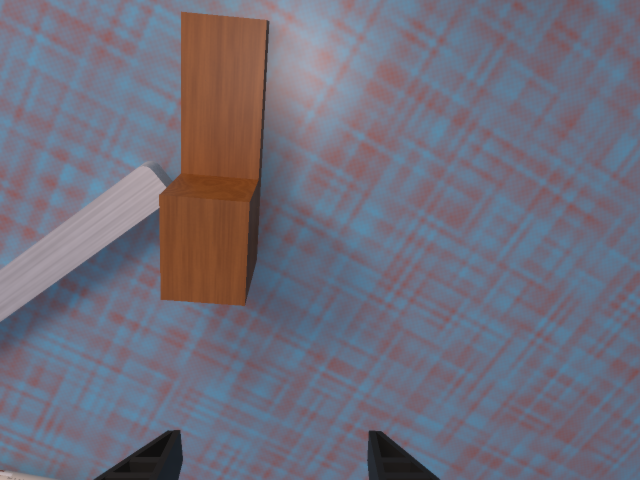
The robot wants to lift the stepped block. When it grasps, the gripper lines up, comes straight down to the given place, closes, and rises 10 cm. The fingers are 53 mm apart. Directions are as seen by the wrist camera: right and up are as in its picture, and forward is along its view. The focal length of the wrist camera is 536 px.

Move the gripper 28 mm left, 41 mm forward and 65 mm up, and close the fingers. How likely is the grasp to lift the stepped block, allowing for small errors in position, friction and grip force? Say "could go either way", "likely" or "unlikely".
unlikely
